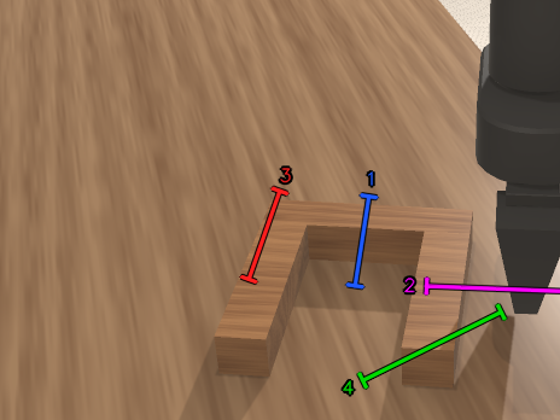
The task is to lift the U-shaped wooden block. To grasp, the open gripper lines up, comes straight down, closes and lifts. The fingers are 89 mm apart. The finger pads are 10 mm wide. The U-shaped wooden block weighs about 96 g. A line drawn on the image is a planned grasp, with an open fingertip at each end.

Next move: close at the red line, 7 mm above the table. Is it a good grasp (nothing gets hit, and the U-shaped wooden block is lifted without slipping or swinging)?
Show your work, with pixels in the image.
Open fingertips: [248, 279] and [279, 190]
Way in: a finger hits the U-shaped wooden block at [252, 260].
Answer: No.
